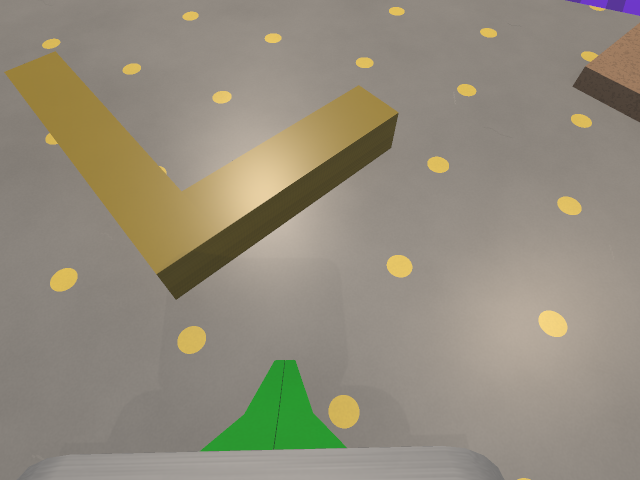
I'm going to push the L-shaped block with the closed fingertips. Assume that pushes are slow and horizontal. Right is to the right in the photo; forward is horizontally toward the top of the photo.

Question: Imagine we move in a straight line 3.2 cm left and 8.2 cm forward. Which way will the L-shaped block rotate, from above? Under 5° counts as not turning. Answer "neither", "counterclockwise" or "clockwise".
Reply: counterclockwise
